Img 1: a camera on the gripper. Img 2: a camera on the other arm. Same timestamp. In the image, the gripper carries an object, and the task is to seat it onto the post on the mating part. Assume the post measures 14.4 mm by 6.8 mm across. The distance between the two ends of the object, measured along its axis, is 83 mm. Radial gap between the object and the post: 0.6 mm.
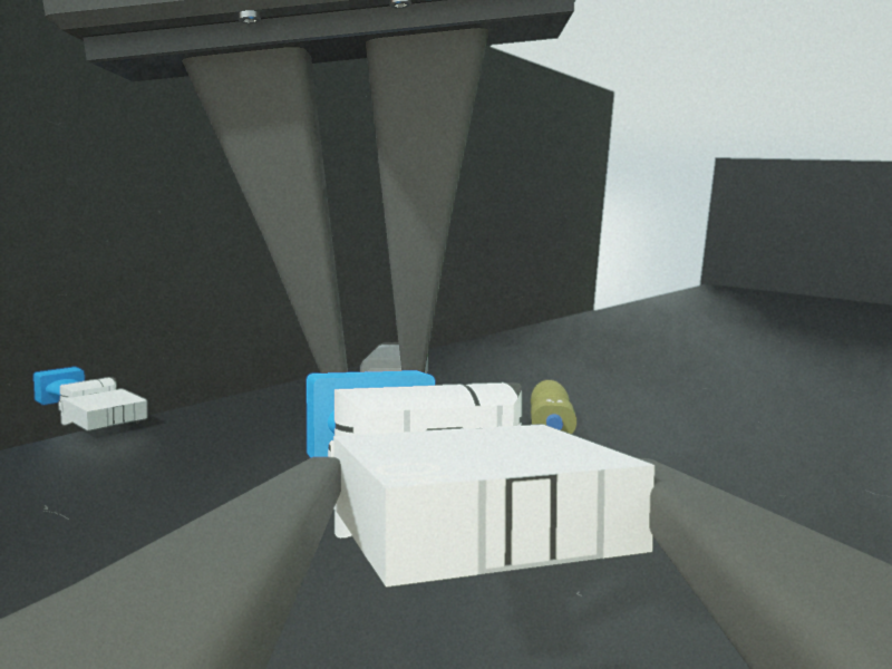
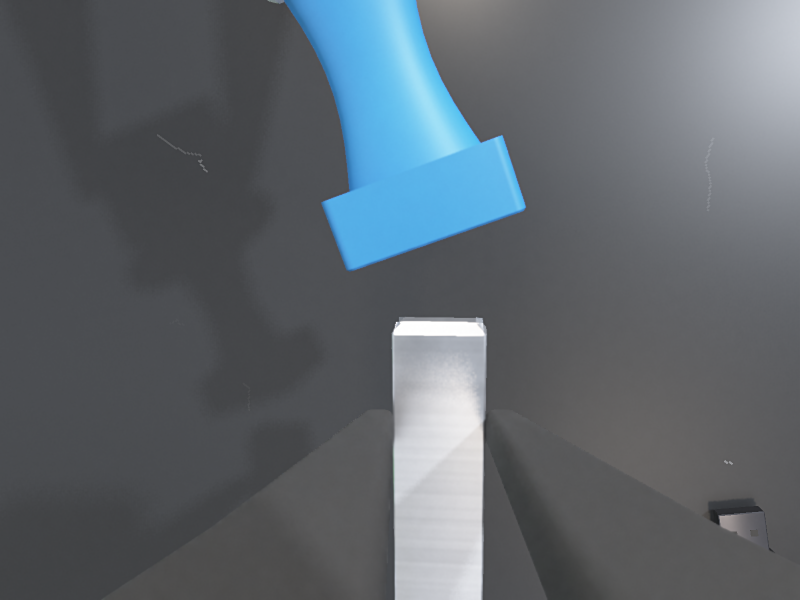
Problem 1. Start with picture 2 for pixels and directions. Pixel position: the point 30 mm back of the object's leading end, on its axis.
[366, 33]
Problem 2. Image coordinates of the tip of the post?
[439, 319]
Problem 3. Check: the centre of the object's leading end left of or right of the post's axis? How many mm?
0 mm
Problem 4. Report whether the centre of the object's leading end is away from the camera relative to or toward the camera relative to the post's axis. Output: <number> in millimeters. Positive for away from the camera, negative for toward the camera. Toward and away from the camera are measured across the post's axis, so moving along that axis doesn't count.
-3
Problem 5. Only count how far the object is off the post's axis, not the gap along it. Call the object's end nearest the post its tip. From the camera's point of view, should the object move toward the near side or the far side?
Toward the far side.
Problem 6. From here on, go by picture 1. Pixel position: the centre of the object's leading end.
[365, 412]
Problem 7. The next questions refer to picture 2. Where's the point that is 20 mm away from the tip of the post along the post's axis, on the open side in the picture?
[440, 188]
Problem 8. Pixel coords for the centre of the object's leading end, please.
[437, 235]
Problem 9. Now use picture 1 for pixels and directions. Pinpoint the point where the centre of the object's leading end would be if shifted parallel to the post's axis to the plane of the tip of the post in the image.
[371, 402]
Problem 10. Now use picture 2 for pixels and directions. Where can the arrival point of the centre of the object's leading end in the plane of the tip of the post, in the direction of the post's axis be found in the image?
[437, 323]
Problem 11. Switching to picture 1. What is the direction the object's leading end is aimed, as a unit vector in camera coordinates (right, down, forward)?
[-0.33, -0.05, 0.94]
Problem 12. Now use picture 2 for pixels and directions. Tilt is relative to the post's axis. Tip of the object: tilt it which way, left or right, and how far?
19° to the left
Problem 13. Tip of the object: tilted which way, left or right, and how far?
19° to the right
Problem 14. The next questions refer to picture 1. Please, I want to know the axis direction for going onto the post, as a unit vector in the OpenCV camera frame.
[0.00, -0.08, 1.00]
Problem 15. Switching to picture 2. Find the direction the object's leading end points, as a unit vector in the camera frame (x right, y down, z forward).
[0.34, 0.93, 0.16]
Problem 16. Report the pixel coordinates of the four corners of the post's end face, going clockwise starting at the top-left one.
[399, 315], [482, 316], [482, 324], [395, 323]
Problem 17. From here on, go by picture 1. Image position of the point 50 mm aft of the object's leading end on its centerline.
[436, 460]
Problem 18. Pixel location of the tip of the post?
[370, 413]
